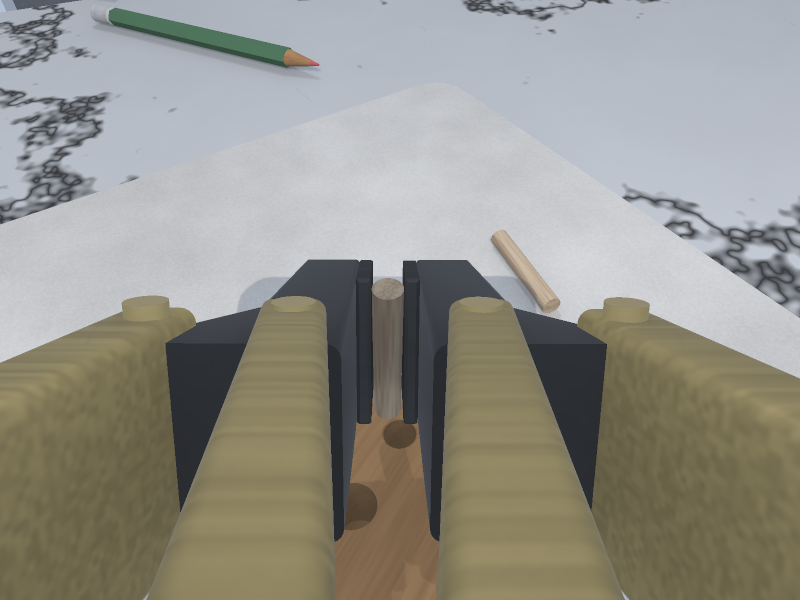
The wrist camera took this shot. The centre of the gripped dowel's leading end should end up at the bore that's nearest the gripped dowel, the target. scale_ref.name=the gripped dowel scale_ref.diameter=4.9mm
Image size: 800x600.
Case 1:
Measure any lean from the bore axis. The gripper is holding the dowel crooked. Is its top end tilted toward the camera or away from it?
away

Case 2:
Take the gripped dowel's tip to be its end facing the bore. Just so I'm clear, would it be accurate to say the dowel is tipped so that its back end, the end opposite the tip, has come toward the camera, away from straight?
No

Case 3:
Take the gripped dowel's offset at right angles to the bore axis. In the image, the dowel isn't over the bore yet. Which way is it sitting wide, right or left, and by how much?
Left, 1.9 mm

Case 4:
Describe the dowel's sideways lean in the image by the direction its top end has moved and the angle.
Right, 3°

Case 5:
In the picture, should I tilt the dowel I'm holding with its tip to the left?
No

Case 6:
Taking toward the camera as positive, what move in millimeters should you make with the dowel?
1.0 mm

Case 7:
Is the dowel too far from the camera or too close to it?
Too far from the camera, by 1.0 mm.
